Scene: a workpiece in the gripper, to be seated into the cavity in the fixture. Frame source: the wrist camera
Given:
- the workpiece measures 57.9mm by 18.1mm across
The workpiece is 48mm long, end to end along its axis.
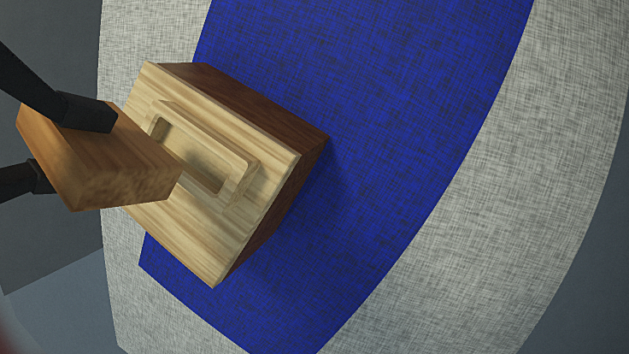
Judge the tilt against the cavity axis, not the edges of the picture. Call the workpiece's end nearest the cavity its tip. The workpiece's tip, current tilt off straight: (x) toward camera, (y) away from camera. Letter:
x
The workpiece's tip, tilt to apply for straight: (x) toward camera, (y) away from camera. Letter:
y
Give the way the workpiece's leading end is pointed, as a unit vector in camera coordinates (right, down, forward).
[0.47, 0.04, 0.88]
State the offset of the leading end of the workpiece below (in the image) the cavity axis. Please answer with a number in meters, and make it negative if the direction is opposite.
-0.0047
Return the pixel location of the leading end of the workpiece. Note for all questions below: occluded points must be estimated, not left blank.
[135, 147]
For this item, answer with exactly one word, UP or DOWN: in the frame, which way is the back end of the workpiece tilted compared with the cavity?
UP
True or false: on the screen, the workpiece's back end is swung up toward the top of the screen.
True
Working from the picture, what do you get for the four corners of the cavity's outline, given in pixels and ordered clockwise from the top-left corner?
[157, 115], [230, 168], [215, 196], [145, 141]
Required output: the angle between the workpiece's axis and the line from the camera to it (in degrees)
46°
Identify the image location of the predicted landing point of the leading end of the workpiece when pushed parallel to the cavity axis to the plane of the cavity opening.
[188, 145]
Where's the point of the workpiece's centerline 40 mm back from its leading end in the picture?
[63, 144]
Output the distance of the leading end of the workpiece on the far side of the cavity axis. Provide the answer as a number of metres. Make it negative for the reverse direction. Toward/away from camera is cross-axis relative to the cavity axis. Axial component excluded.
-0.0031
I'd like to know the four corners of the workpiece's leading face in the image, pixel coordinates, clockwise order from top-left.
[111, 100], [184, 167], [166, 201], [98, 131]
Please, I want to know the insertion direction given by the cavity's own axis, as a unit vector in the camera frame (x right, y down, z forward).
[0.42, -0.01, 0.91]
